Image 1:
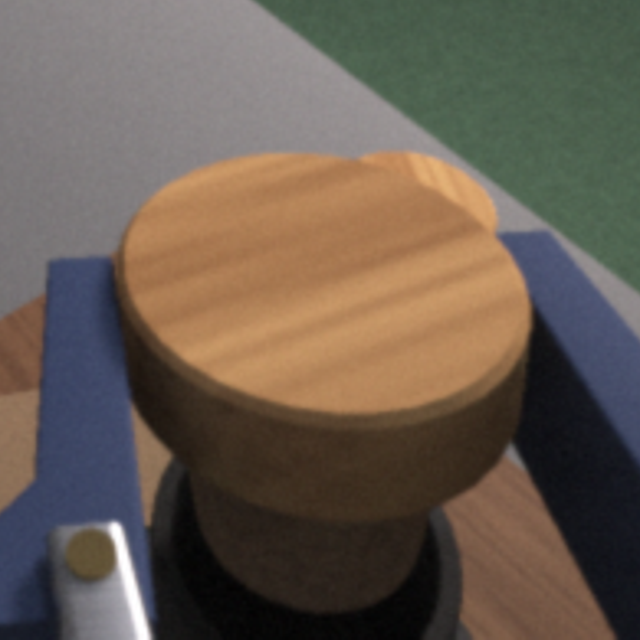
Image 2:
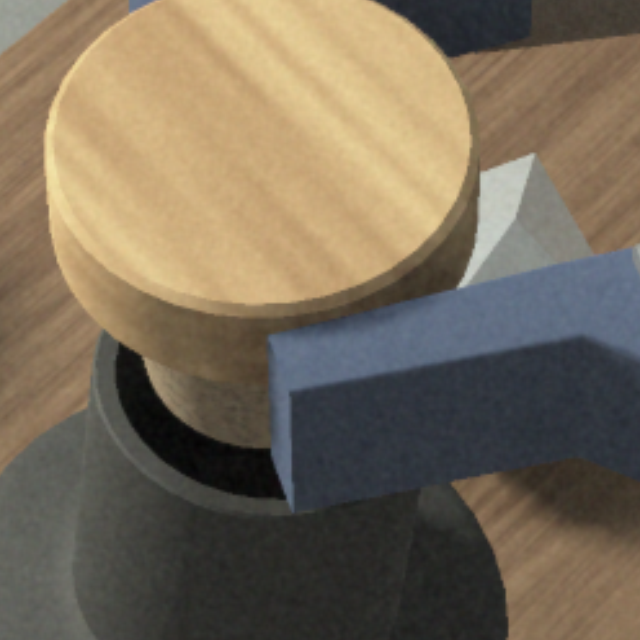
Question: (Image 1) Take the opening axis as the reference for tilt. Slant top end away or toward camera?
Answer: toward

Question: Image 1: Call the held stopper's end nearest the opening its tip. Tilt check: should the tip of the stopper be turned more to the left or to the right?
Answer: left

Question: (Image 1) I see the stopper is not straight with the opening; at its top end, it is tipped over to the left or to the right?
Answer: It is tipped to the left.

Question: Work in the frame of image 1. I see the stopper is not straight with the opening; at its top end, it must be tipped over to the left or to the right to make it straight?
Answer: It must be tipped to the right.
